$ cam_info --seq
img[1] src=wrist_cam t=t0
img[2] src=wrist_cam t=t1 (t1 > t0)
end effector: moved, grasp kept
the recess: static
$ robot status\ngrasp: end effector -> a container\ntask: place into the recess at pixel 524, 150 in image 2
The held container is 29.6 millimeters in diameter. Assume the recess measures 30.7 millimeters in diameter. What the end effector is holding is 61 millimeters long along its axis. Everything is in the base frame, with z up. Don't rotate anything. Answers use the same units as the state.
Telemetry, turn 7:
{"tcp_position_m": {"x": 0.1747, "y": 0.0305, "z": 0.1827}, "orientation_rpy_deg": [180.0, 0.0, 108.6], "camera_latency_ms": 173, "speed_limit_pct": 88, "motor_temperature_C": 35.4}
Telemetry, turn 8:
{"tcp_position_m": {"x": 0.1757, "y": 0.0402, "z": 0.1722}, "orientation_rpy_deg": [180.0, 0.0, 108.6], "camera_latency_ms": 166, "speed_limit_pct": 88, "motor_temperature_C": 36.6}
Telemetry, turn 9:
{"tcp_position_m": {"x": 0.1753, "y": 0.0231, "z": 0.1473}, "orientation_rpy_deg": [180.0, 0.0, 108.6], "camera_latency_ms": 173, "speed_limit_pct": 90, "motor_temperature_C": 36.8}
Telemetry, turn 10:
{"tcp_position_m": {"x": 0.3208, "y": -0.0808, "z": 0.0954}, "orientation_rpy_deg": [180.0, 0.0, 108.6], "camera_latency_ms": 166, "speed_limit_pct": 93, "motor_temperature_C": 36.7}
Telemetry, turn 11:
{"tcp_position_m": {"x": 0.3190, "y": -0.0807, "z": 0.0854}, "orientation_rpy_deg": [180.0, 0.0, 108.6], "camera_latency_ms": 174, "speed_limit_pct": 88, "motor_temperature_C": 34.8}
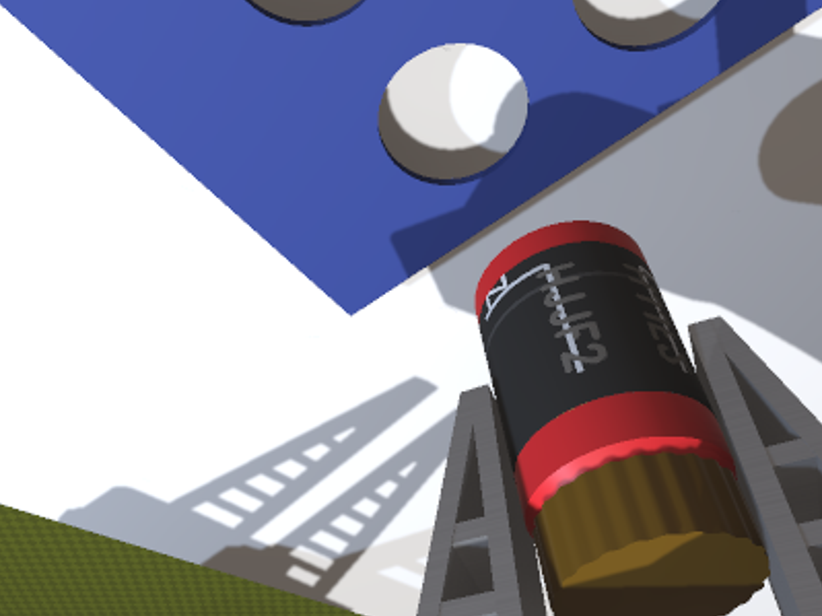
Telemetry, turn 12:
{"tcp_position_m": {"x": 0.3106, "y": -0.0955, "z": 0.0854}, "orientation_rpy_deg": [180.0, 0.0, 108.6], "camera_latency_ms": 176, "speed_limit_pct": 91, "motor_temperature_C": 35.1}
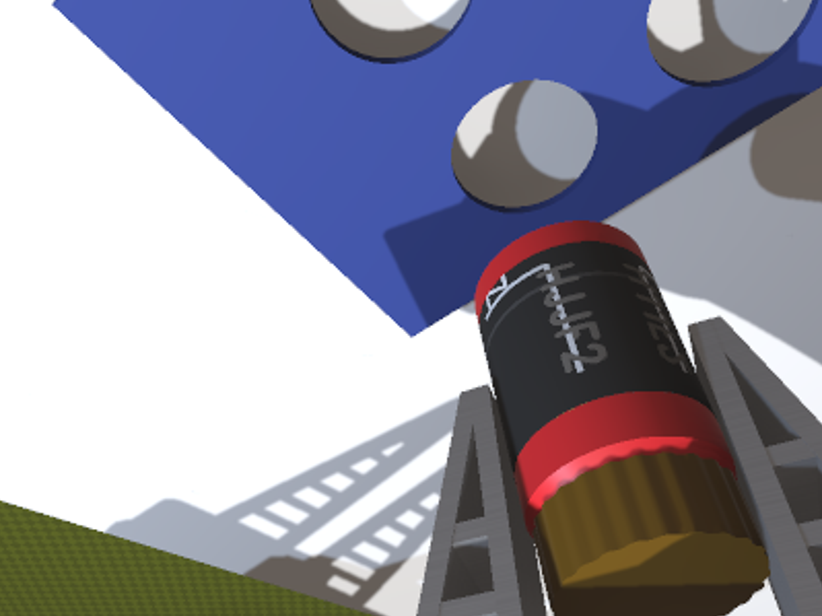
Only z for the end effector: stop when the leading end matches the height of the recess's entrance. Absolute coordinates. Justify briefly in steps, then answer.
Now at {"x": 0.3106, "y": -0.0955, "z": 0.0854}
Move by {"x": 0.0000, "y": 0.0000, "z": -0.0441}
x: 0.3106 + 0.0000 = 0.3106
y: -0.0955 + 0.0000 = -0.0955
z: 0.0854 - 0.0441 = 0.0413
Final answer: {"x": 0.3106, "y": -0.0955, "z": 0.0413}

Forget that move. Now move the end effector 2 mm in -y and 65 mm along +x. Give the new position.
{"x": 0.3756, "y": -0.0975, "z": 0.0854}

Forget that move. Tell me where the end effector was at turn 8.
{"x": 0.1757, "y": 0.0402, "z": 0.1722}
